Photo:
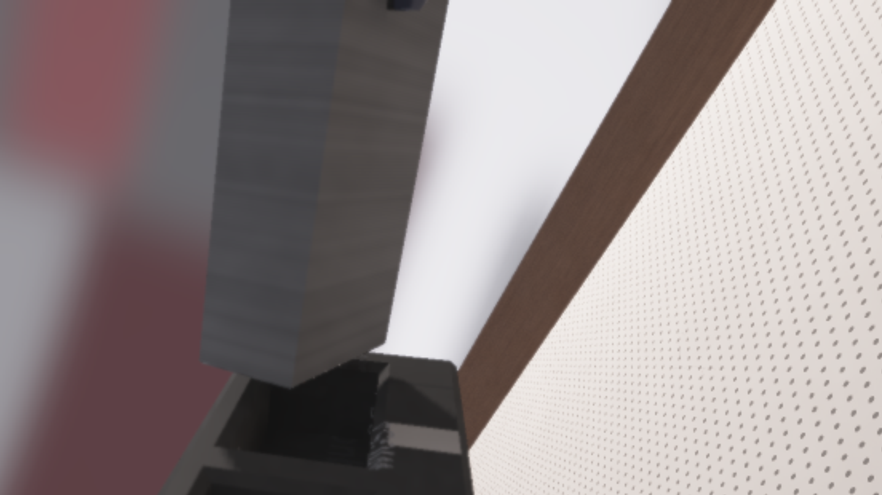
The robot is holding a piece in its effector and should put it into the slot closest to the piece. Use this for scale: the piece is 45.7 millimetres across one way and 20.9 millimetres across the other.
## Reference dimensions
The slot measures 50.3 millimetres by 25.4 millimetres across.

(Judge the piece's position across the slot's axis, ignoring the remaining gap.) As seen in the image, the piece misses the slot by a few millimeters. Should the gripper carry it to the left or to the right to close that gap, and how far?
To the right, 4 mm
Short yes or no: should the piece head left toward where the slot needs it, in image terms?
No
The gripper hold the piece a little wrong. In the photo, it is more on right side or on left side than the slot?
Left side
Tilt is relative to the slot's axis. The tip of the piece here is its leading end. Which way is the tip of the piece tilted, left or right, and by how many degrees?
Left, 2.8 degrees
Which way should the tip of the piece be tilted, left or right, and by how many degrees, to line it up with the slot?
Right, 2.8 degrees
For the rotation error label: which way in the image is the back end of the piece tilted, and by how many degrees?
Right, 2.8°
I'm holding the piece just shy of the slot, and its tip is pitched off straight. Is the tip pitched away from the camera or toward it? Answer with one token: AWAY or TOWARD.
TOWARD
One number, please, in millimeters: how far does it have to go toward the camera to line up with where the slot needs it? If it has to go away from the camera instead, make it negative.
+9 mm
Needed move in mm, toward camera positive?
9 mm
